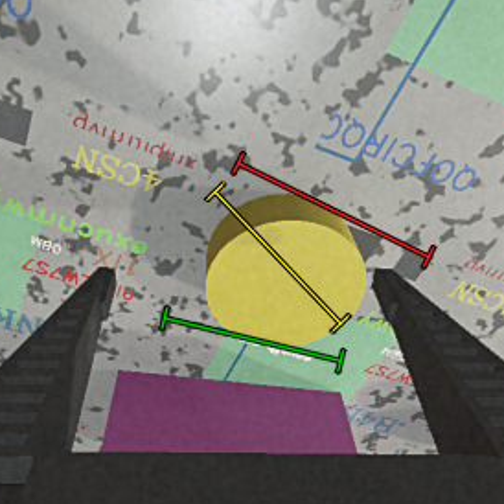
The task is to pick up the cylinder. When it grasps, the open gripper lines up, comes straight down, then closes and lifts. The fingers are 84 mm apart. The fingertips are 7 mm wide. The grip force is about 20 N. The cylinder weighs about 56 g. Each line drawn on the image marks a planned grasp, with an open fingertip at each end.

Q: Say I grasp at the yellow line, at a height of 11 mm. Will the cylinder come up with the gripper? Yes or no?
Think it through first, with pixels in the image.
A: Open fingertips: [215, 191] and [340, 323]
Way in: clear.
The fingers overlap it by 10 mm from their tips.
Width at the pads: 60 mm
Once gripped, the pads press on it head-on.
Weight: about 56 g
Center of mass: [282, 272], 4 mm horizontally from the middle of where it's gripped
The pads can hold that.
Answer: Yes
